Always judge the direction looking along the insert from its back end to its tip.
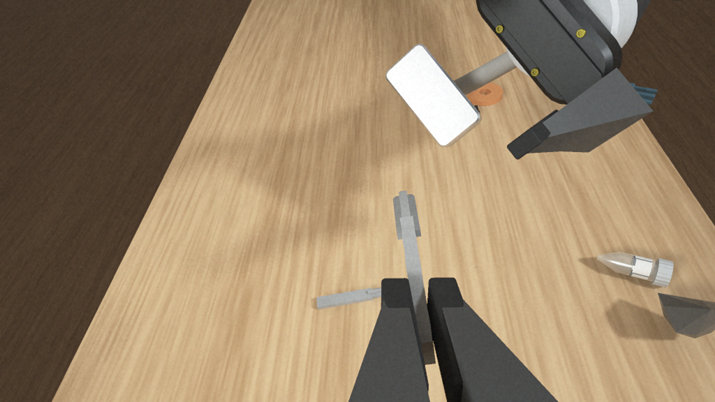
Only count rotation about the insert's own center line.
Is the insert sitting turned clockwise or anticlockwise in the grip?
Anticlockwise
